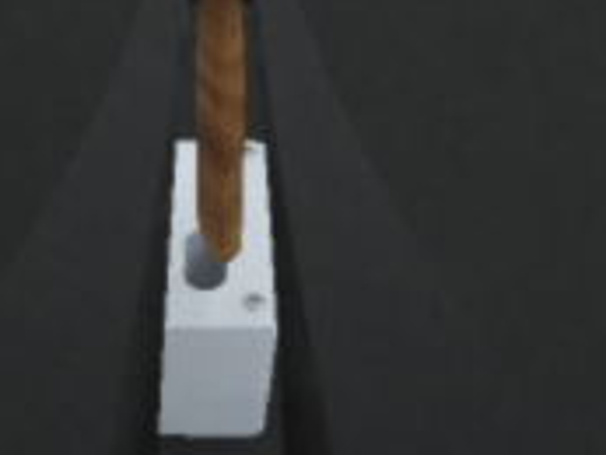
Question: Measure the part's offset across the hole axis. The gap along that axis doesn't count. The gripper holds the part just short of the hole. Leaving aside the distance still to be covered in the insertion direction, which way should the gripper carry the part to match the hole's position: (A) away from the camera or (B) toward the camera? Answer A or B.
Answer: A

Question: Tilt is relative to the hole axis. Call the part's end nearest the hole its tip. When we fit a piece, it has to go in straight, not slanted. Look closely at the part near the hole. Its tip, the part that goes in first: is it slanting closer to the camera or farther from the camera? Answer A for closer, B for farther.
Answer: A

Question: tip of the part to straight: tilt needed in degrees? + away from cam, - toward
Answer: +9.9°

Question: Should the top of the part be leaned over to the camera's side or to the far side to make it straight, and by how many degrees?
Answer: To the camera's side, 9.9 degrees.

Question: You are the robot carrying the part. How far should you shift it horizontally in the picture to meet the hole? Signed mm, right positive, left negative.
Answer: -3 mm

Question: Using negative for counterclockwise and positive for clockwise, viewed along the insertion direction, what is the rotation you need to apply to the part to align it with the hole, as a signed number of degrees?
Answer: +24.4°

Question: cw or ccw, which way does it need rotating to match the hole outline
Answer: cw

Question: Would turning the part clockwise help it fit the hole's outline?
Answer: Yes.
